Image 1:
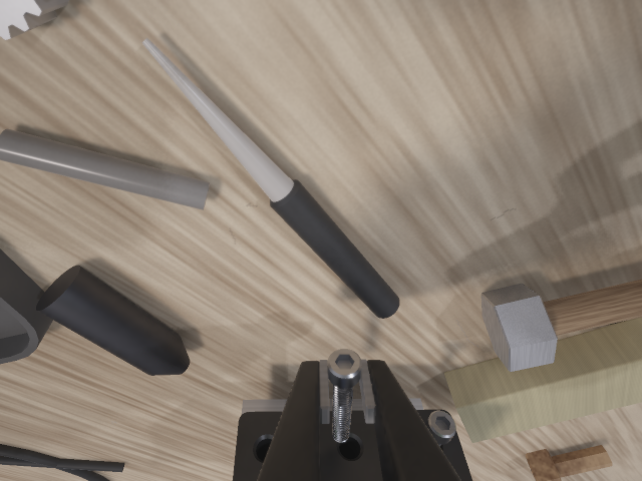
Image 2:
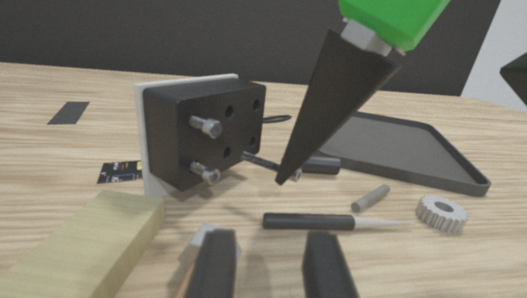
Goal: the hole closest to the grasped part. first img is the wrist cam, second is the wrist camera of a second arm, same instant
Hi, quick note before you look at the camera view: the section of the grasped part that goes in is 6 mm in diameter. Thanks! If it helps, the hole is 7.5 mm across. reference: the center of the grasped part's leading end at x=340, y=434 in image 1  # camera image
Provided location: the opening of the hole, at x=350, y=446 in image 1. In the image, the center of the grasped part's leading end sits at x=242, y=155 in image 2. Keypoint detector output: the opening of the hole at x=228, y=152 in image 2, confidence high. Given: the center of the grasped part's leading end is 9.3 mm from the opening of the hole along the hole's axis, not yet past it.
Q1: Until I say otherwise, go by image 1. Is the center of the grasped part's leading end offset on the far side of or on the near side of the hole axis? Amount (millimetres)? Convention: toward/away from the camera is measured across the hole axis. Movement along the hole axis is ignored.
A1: Near side, 2 mm
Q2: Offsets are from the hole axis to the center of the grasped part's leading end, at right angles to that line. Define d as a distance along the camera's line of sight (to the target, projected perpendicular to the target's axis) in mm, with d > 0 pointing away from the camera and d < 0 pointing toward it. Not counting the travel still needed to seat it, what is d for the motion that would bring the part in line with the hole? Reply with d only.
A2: 2
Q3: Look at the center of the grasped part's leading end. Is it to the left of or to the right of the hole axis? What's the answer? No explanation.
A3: Left
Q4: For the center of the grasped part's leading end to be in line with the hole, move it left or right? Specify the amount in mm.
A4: Right, 4 mm
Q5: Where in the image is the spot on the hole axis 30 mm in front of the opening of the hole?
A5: x=364, y=402
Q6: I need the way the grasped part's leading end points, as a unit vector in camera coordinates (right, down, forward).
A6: [0.00, 0.78, 0.63]
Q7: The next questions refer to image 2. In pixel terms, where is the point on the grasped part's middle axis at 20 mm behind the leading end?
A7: x=268, y=164
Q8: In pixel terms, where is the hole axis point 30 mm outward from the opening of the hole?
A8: x=263, y=168
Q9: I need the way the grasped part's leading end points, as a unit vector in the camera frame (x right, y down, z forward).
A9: [-0.87, -0.29, 0.40]
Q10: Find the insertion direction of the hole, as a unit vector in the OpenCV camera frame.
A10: [-0.82, -0.32, 0.48]
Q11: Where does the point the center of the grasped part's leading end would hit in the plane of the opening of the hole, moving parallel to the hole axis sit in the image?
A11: x=232, y=151
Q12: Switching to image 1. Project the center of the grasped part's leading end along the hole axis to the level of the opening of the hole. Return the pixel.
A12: x=337, y=446
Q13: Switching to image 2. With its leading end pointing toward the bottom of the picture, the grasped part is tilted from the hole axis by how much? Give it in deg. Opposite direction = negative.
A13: 3
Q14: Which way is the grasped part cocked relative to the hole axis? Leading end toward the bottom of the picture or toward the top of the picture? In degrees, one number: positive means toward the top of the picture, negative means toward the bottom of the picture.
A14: -3
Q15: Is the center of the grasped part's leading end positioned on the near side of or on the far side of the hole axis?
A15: Far side
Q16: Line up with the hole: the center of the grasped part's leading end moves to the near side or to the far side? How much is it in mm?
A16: Near side, 4 mm
